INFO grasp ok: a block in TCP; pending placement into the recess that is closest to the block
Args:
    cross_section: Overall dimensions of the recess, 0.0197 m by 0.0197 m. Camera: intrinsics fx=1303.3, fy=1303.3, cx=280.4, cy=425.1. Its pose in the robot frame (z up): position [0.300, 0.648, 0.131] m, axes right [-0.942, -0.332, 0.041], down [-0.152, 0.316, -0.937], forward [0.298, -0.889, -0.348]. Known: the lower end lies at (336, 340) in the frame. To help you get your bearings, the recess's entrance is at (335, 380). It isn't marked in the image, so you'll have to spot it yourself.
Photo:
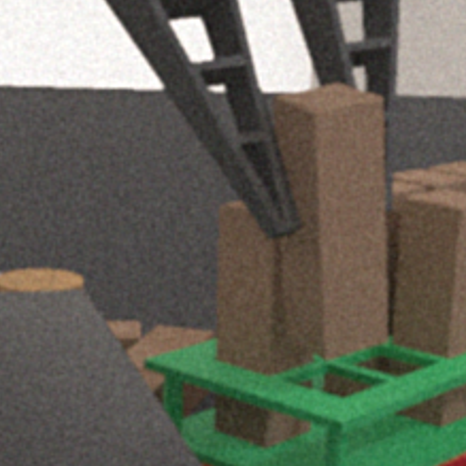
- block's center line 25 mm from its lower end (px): (333, 245)
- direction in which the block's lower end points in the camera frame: [0.06, 0.88, 0.46]
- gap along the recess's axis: 10.1 mm
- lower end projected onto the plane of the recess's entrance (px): (334, 379)
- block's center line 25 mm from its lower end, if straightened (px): (342, 241)
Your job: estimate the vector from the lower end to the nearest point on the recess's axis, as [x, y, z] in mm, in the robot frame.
[-0.5, 1.1, 0.0]
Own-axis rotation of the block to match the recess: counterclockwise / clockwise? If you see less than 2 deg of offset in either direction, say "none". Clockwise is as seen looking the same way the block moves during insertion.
counterclockwise
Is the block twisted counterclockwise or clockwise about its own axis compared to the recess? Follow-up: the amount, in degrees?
19 deg clockwise
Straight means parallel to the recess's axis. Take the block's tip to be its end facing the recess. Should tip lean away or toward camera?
toward
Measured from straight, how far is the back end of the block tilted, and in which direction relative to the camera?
8°, toward the camera
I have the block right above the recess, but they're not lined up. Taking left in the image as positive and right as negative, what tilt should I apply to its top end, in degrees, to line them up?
-5°
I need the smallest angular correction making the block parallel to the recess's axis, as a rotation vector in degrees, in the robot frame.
[9, -3, 0]
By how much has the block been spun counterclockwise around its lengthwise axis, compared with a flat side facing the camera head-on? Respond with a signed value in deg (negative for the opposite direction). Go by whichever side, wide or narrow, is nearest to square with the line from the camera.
+32
